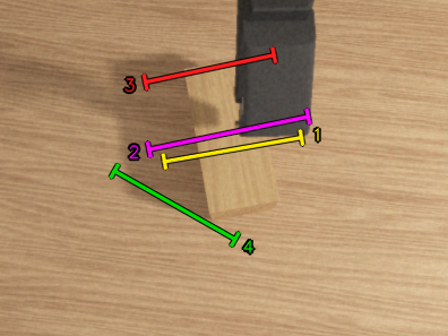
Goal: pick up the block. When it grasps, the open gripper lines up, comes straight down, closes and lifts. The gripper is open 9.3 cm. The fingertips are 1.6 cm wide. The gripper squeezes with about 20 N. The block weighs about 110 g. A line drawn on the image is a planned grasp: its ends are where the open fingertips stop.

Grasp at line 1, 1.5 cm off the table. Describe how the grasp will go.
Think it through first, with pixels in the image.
Open fingertips: (164, 161) and (301, 137)
Way in: clear.
The fingers overlap it by 3.5 cm from their tips.
Width at the pads: 4.0 cm
Once gripped, the pads press on it head-on.
Weight: about 110 g
Center of mass: (230, 143), 0.2 cm horizontally from the middle of where it's gripped
The pads can hold that.
Answer: It's held firmly, and lifts cleanly.
